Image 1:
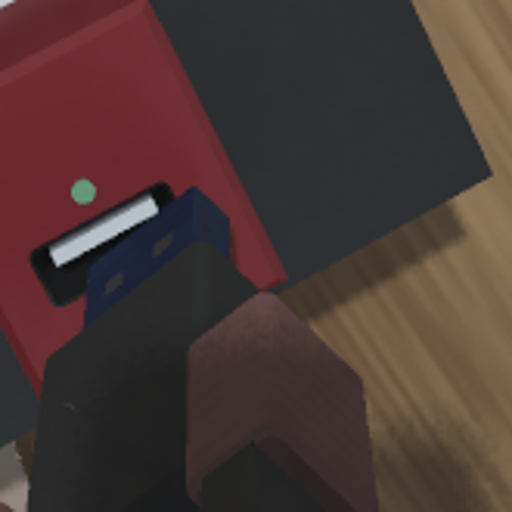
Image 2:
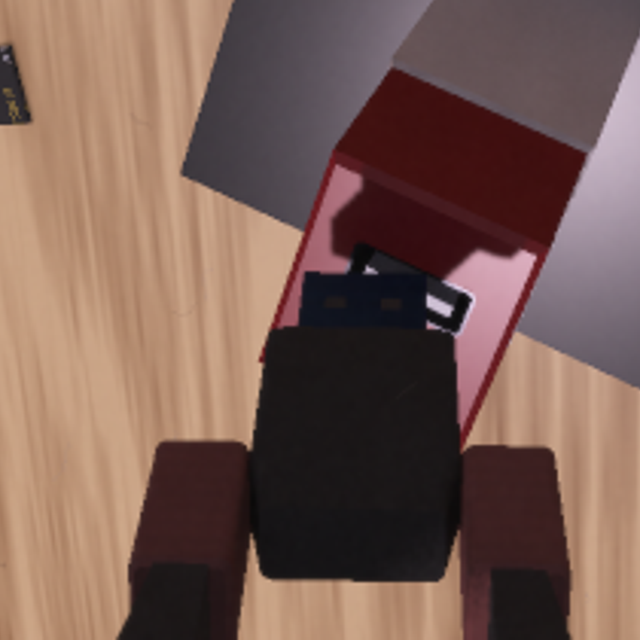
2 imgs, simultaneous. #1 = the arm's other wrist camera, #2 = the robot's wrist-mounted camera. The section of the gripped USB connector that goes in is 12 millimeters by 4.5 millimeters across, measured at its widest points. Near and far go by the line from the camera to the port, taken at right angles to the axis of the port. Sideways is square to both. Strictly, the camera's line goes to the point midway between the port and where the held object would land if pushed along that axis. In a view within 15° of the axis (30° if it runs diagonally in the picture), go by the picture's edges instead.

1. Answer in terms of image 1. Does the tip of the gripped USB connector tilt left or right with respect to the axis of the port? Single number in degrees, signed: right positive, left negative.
+15
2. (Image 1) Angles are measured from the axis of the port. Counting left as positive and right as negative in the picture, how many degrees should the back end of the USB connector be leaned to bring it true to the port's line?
-15°
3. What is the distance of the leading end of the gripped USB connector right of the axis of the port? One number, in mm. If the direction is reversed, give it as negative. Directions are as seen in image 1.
+3.7
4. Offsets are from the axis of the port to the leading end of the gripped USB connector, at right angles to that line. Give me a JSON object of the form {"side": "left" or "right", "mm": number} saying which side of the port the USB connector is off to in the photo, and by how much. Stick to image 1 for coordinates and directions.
{"side": "right", "mm": 3.7}
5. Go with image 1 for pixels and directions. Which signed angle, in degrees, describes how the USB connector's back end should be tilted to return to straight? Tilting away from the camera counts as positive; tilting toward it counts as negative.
-7°
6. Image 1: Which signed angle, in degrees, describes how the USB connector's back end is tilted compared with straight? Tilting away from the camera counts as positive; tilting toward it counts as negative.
+7°
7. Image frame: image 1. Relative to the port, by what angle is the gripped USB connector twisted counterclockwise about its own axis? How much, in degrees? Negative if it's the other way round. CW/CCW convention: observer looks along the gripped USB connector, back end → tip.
+18
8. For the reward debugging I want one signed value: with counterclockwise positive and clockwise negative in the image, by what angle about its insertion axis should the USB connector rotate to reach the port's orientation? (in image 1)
-18°
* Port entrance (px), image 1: [110, 244]
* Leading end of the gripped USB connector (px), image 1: [158, 243]
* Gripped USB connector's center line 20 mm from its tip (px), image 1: [152, 395]
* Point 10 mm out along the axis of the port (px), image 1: [129, 288]
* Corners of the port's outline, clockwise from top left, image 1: [30, 255], [164, 183], [189, 234], [57, 306]
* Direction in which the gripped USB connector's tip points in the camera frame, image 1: [0.01, -0.32, 0.95]
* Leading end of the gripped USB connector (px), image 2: [364, 291]
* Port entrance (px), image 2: [408, 289]
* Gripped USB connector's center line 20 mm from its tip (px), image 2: [358, 417]
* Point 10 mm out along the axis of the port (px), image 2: [378, 346]
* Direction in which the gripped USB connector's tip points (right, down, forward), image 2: [0.01, -0.32, 0.95]
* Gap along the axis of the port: 3.8 mm
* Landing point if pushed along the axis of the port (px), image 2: [376, 270]
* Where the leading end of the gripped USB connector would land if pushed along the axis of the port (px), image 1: [151, 227]
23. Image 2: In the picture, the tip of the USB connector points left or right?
left
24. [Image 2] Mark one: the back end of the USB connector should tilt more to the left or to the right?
left
